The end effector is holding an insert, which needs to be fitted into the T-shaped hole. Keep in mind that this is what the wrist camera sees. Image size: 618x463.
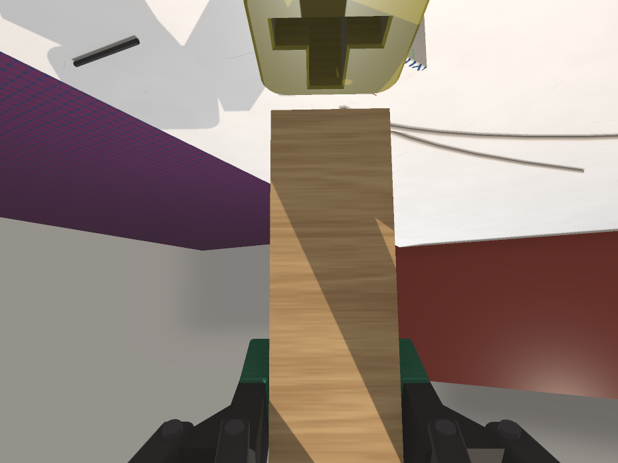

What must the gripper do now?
It's lined up and straight, so guide it straight in.

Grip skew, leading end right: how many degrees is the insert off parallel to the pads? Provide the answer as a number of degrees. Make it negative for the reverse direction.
0

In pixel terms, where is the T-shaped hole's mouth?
(327, 58)

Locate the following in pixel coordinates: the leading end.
(327, 135)

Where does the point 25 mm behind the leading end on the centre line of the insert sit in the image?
(328, 202)

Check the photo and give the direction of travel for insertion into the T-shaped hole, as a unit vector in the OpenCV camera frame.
[0.00, -0.99, 0.13]

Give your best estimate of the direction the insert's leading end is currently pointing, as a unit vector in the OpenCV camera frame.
[-0.01, -0.99, 0.13]

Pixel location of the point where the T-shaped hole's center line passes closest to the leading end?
(328, 135)

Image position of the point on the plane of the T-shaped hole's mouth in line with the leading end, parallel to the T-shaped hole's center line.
(326, 58)
